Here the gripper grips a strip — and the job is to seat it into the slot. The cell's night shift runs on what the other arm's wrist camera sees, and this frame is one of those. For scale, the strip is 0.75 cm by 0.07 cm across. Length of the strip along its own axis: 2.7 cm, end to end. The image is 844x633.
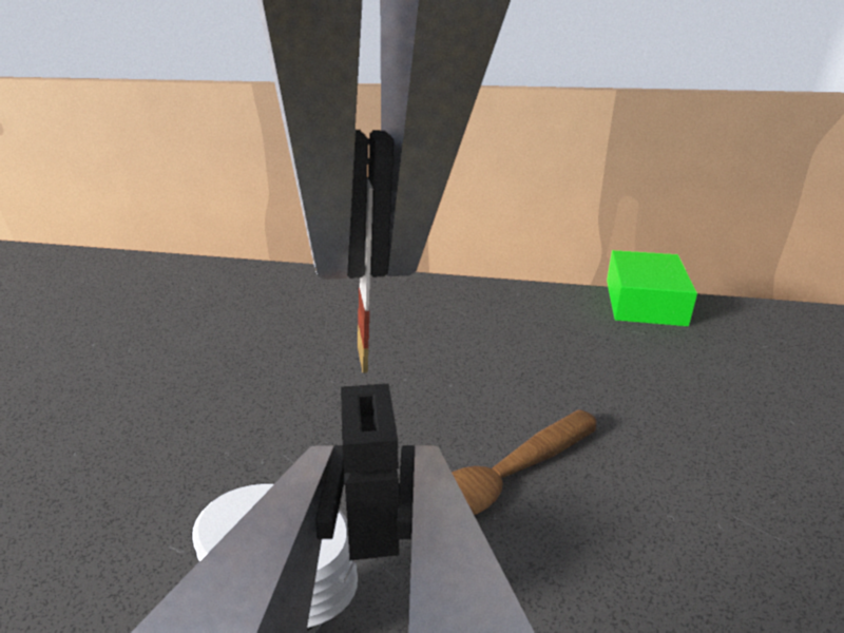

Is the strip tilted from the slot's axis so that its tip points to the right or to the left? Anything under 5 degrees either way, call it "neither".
neither
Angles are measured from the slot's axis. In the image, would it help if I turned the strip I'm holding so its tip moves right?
Yes
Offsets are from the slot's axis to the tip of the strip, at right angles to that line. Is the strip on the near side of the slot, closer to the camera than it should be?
No
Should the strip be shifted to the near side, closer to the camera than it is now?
Yes
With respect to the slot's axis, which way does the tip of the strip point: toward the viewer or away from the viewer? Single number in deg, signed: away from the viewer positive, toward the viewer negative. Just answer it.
1
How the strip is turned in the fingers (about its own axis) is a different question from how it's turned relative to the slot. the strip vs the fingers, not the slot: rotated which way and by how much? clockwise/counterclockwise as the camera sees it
clockwise, 4°
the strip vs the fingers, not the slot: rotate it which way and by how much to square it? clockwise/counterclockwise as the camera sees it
counterclockwise, 4°
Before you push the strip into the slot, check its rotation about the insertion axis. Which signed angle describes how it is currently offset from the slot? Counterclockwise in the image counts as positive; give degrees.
+3°
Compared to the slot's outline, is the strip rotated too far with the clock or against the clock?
against
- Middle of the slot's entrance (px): (367, 411)
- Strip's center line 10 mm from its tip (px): (364, 298)
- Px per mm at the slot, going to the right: 6.8
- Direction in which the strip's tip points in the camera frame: [-0.07, 0.89, 0.45]
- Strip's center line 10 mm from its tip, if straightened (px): (360, 297)
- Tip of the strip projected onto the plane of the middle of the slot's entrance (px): (364, 396)
